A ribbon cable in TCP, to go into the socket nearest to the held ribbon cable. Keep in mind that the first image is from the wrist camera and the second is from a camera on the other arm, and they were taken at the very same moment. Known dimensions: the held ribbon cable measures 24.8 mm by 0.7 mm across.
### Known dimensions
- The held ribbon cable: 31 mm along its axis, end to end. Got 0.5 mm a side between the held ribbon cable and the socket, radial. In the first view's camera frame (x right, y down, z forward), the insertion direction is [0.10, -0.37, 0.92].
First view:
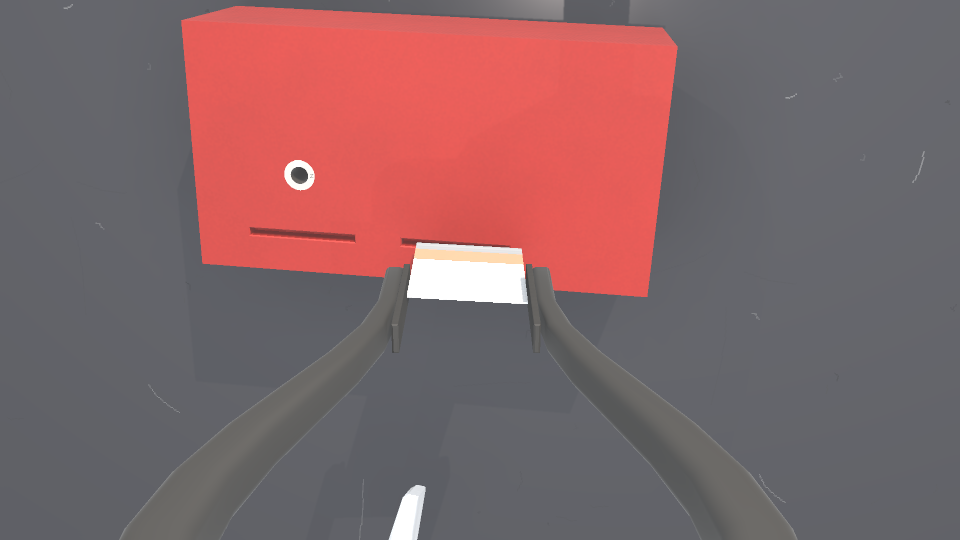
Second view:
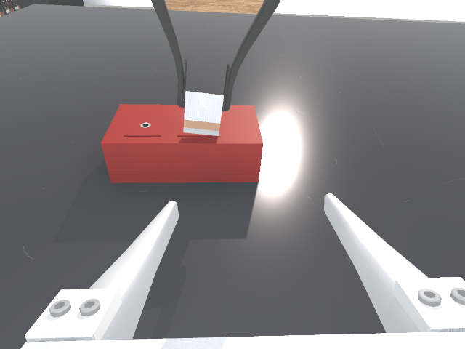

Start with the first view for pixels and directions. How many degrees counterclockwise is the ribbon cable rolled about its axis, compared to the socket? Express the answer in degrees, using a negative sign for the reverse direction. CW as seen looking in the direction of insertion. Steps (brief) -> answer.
Across its leading end, its midline runs from (418, 243) to (519, 249)
Matched to the socket, that would run from (418, 245) to (520, 248)
So it's rolled about 1° clockwise
=> -1
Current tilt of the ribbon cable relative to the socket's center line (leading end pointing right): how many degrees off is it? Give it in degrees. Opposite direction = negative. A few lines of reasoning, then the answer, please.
Leading end at (469, 246)
30 mm back along its center line: (467, 298)
If it were straight, that would be at (452, 297)
The difference has a component of 14.3 px right
At about 4.88 px/mm, that's 14.3 / 4.88 = 2.9 mm
Its rear end leans asin(2.9 / 30) = 6° that way, so its leading end points left
=> -6
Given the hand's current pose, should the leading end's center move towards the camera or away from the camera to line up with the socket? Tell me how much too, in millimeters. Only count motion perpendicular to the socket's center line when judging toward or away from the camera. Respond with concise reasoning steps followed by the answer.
The first view: leading end at (469, 246), socket at (454, 246)
The second view: leading end at (201, 133), socket at (196, 136)
Let g be the gap along the axis, d the offset away from the first view's camera, and s the offset to the right in the first view
s ≈ 3.3 mm
In the first view it looks -1.1 mm out along the axis: 0.37 g + 0.93 d - 0.02 s = -1.1
In the second view it looks 1.4 mm out along the axis: 0.85 g - 0.49 d - 0.17 s = 1.4
Solving: g = 1.4 mm, d = -1.7 mm
=> Away, 1.7 mm
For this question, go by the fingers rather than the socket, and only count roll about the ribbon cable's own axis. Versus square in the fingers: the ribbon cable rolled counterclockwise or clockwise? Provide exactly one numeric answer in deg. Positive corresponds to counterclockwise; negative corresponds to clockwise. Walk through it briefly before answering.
Across its leading end, its midline runs from (418, 243) to (519, 249)
Square in the fingers, that would run from (418, 246) to (520, 246)
So it's rolled about 3° clockwise
=> -3
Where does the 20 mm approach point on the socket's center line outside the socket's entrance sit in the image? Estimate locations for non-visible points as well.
(443, 278)
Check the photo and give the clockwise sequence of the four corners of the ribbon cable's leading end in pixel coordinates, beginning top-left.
(418, 242), (520, 248), (519, 251), (418, 245)
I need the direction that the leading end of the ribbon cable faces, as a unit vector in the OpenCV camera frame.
[0.00, -0.38, 0.93]
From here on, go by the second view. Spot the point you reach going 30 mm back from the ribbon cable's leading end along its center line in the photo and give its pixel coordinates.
(204, 94)
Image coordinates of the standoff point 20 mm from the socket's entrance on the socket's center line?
(195, 110)
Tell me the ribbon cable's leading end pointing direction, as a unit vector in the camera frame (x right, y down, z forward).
[-0.14, 0.78, 0.61]
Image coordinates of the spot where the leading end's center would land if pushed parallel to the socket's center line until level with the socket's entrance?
(201, 135)
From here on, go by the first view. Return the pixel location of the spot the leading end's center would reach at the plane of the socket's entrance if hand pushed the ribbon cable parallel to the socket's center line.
(469, 244)
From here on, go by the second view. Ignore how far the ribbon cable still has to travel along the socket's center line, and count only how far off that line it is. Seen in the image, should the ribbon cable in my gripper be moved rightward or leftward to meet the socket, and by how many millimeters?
Leftward, 3.6 mm
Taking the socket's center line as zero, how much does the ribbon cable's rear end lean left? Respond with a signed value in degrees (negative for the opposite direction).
-6
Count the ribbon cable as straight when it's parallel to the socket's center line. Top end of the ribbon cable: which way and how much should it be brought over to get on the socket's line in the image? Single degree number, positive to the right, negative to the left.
-6°
